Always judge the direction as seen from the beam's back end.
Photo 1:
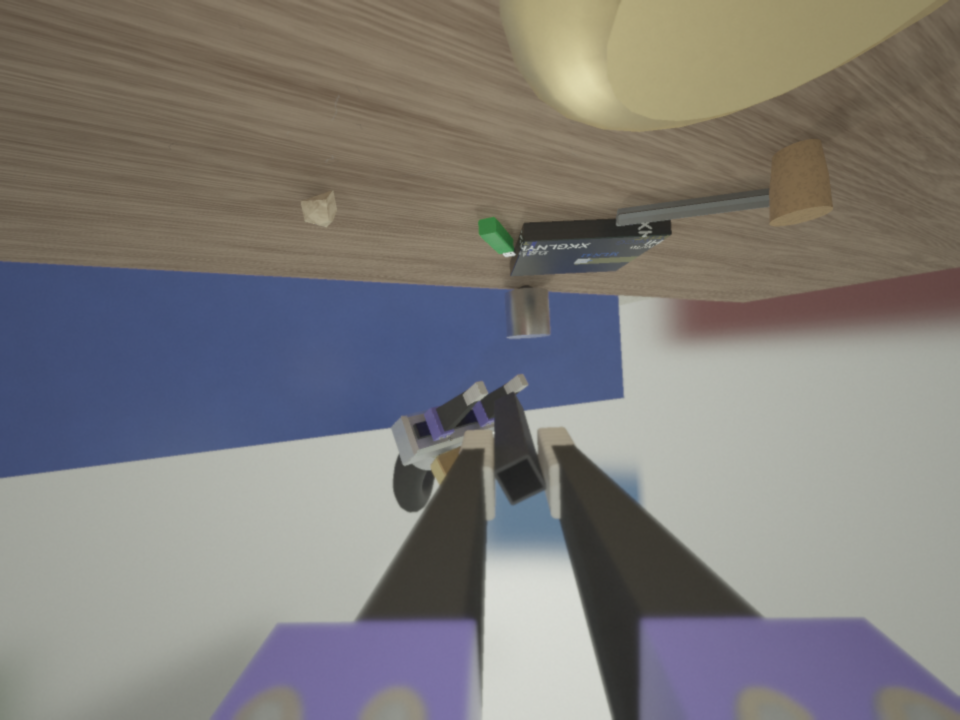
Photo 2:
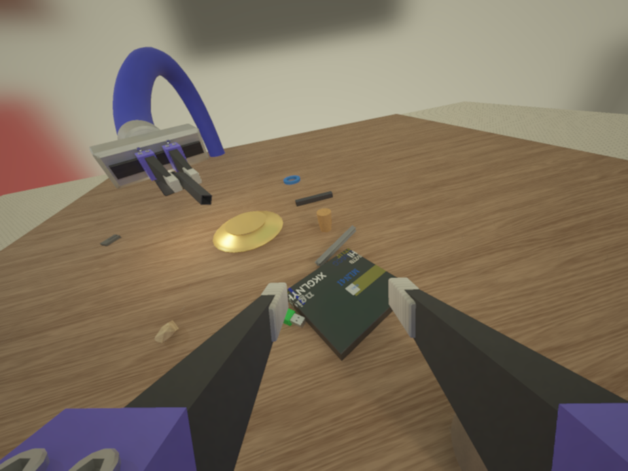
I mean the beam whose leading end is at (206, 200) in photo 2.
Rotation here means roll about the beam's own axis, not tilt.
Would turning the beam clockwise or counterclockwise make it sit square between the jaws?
Clockwise
